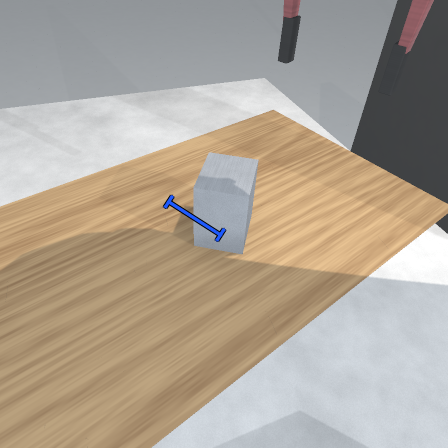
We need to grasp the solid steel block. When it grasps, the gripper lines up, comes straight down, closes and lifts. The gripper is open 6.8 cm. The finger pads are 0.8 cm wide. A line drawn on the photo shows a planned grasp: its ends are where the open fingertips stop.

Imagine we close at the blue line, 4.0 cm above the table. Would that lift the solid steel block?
No
